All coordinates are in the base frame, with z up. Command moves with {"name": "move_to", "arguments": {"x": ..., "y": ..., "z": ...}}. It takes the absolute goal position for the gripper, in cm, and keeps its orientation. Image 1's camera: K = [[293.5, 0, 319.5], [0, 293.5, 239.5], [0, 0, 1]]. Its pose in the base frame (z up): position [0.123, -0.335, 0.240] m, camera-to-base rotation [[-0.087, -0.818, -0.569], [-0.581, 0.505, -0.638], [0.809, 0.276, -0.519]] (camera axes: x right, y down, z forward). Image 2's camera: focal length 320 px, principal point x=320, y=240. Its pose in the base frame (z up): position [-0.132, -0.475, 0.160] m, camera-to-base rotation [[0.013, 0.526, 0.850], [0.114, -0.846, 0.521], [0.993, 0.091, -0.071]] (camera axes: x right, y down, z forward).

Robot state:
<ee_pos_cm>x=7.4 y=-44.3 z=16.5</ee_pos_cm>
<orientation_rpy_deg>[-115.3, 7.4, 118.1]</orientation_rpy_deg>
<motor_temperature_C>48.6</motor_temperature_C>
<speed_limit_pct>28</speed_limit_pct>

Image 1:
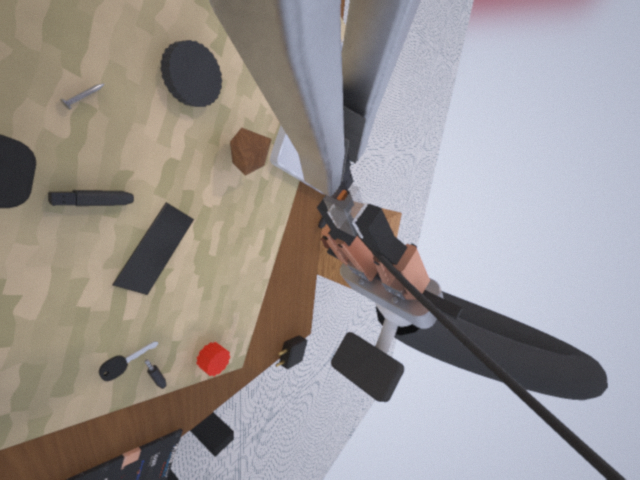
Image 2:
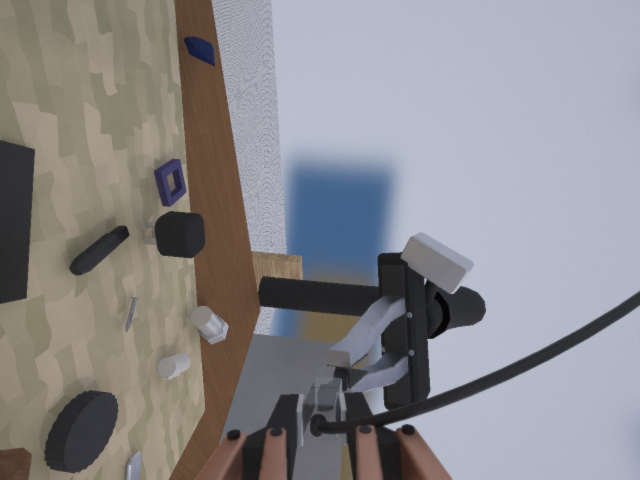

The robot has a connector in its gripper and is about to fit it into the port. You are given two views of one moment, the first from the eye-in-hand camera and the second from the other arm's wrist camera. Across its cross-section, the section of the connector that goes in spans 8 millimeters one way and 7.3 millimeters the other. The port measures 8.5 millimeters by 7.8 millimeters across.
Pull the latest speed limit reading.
28%
